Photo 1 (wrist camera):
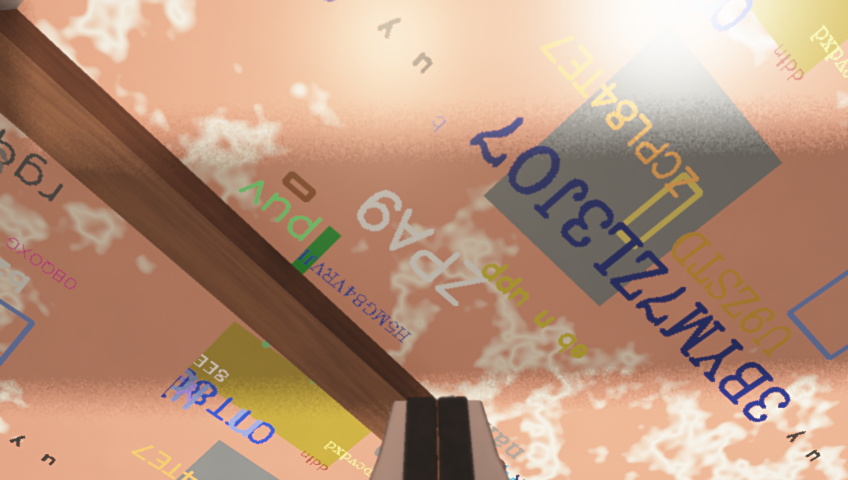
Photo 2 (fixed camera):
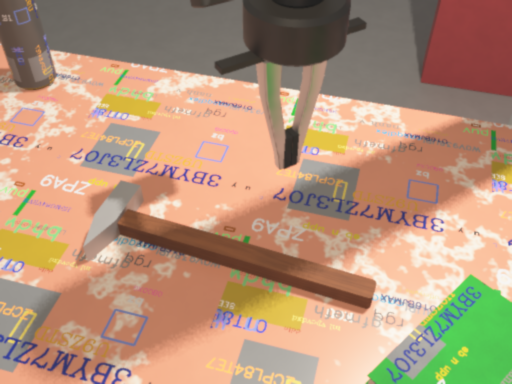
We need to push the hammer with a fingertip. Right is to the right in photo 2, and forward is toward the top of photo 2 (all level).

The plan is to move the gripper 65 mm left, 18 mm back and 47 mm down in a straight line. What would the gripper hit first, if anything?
Nothing
